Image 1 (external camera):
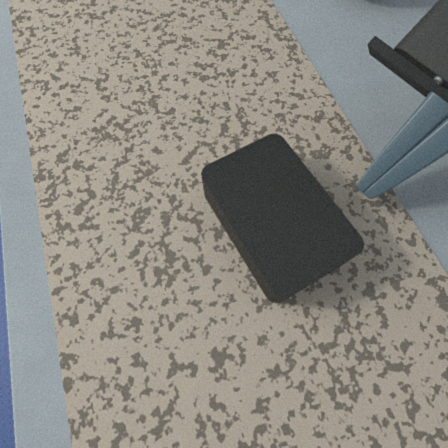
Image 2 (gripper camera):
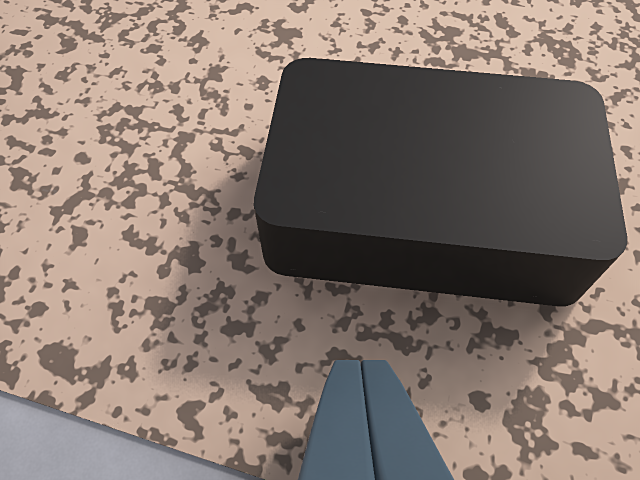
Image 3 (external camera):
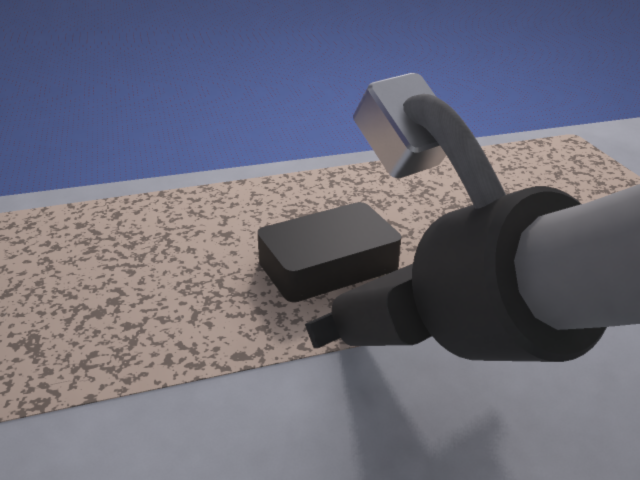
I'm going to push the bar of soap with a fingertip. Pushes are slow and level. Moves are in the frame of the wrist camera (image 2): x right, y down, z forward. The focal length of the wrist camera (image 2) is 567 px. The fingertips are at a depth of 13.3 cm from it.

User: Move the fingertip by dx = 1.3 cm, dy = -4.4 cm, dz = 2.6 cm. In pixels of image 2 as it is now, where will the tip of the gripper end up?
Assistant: (398, 189)

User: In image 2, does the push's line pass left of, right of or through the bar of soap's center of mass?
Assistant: Left of it

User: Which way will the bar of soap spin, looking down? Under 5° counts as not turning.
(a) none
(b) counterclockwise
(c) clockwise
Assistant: c

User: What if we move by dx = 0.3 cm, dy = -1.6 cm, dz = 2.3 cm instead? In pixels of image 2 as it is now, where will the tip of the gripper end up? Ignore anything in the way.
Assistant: (366, 292)
